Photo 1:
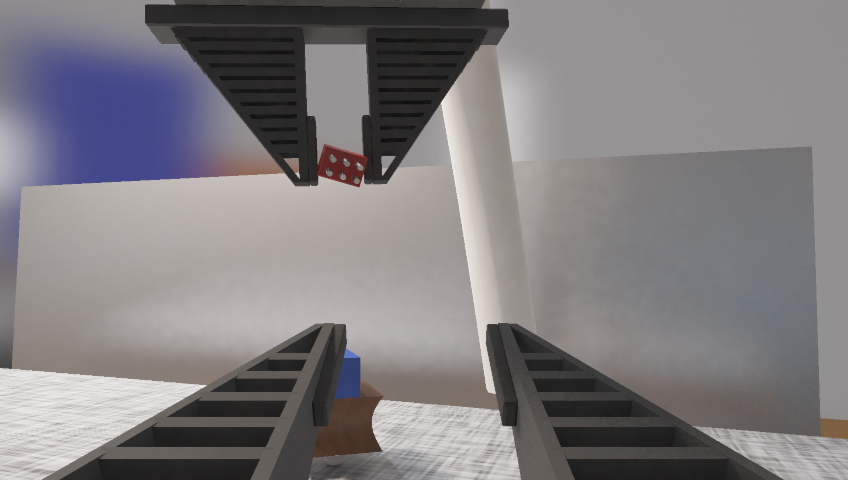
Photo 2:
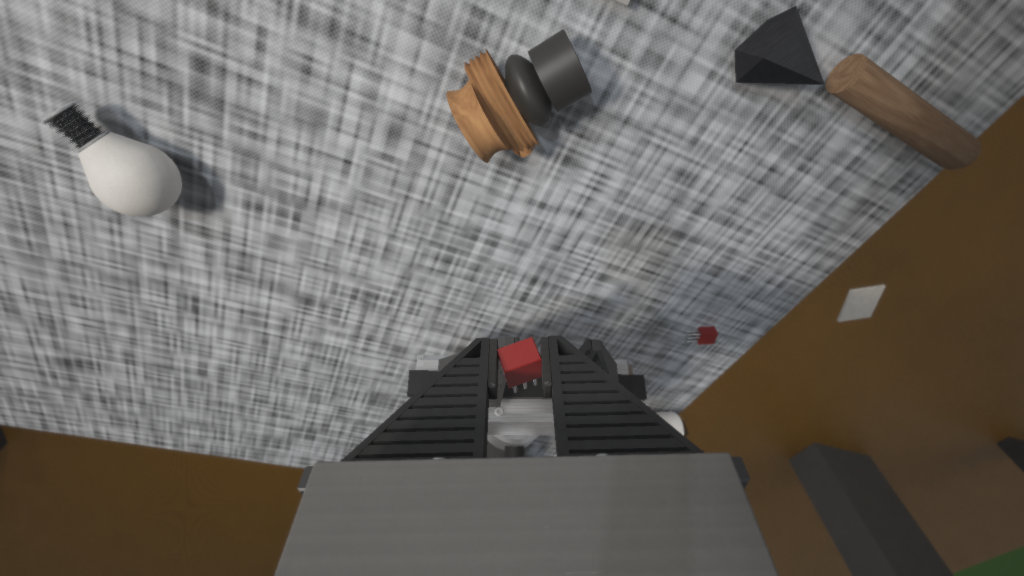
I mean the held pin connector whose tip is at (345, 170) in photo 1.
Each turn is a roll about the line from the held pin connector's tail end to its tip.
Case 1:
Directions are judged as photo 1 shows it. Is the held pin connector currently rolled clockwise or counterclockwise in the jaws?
Clockwise
